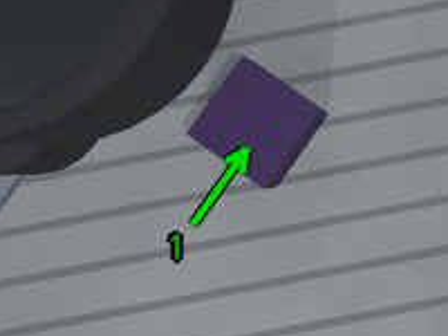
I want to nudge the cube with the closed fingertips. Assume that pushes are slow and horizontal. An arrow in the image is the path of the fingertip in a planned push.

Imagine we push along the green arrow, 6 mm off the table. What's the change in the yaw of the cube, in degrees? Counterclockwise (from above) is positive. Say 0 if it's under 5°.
0
